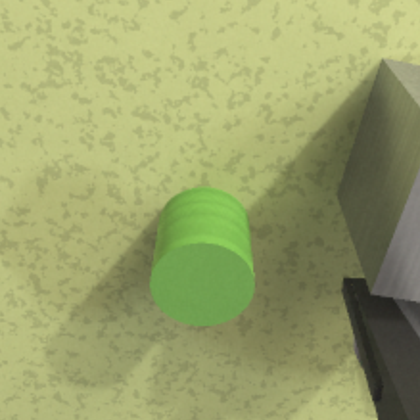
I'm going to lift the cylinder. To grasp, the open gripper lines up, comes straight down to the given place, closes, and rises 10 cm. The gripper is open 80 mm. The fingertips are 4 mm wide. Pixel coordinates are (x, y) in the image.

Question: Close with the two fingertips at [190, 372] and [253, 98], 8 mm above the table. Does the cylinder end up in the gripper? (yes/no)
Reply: yes
